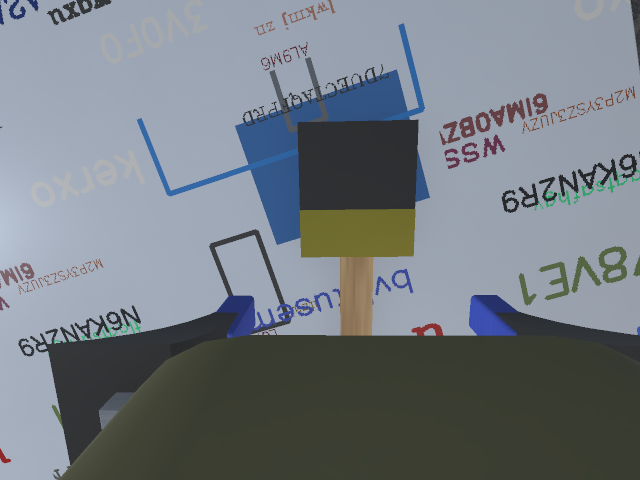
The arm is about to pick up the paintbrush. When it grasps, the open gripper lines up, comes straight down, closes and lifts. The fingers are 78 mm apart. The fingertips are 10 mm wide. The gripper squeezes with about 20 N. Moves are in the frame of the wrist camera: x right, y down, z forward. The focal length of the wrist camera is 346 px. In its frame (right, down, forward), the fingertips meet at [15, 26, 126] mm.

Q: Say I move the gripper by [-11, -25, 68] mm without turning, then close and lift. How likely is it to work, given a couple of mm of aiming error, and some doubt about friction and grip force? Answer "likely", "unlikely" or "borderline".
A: unlikely

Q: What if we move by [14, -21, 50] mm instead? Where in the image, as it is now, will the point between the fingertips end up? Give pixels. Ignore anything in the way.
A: [376, 249]

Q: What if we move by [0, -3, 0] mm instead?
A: [360, 304]

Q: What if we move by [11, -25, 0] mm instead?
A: [390, 242]

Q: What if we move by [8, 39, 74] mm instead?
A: [360, 352]

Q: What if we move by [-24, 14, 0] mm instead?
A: [296, 349]

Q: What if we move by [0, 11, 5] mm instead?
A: [359, 337]

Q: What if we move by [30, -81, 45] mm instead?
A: [410, 129]

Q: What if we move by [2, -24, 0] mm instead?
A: [366, 245]
